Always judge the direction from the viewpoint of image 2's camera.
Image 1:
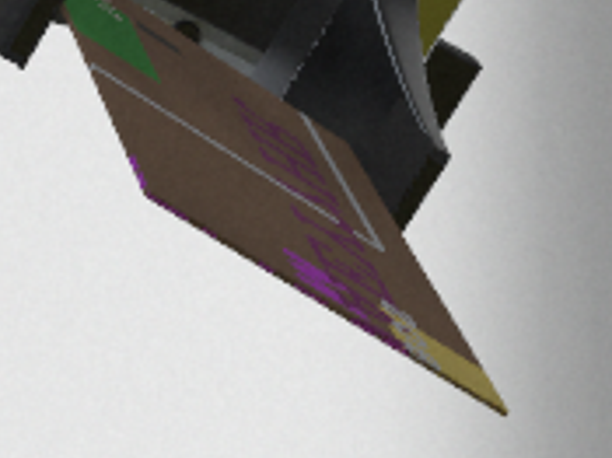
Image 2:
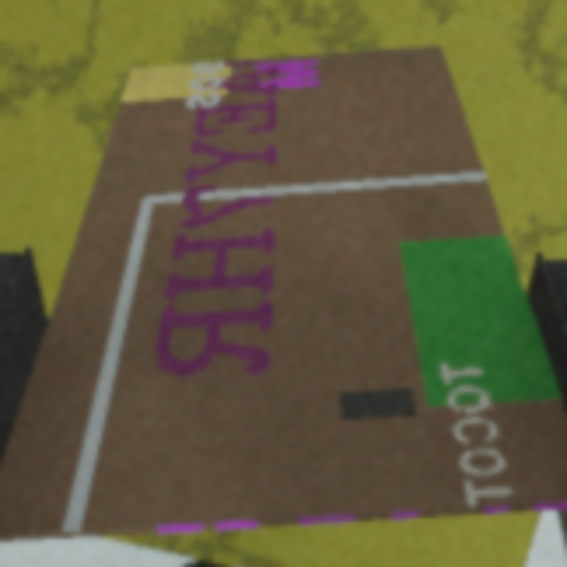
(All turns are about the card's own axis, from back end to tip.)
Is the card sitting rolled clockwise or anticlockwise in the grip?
anticlockwise
